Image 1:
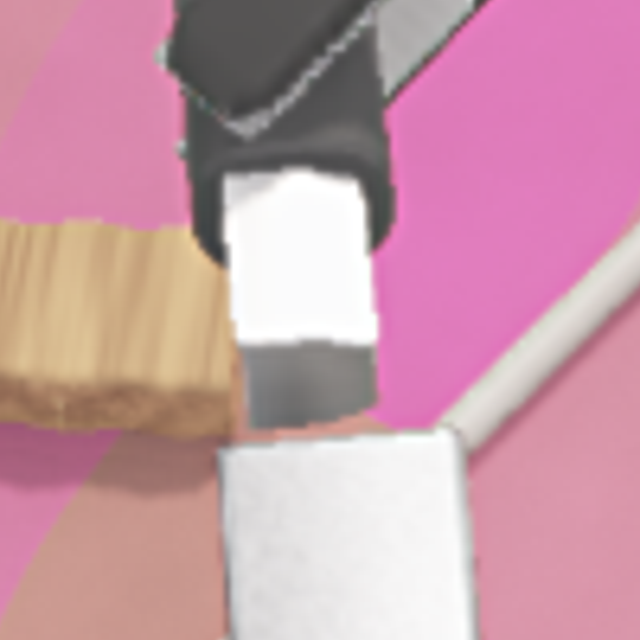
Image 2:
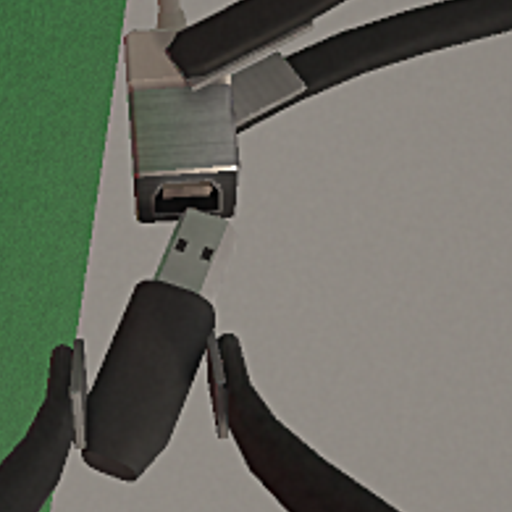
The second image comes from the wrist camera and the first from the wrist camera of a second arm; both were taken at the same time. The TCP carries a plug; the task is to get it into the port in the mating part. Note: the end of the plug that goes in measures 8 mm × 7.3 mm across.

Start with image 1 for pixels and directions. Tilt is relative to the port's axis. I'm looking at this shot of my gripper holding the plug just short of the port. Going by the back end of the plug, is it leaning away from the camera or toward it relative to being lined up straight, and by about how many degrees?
Away from the camera, 25°
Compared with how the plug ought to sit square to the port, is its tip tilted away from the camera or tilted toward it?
Toward it
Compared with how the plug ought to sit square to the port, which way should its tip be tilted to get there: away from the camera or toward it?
Away from the camera
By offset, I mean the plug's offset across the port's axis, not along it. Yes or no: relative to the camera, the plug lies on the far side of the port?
No
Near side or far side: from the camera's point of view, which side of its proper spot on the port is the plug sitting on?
Near side
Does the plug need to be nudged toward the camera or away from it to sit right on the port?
Away from it
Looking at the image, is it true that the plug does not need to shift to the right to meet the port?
No
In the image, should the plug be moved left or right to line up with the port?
Right
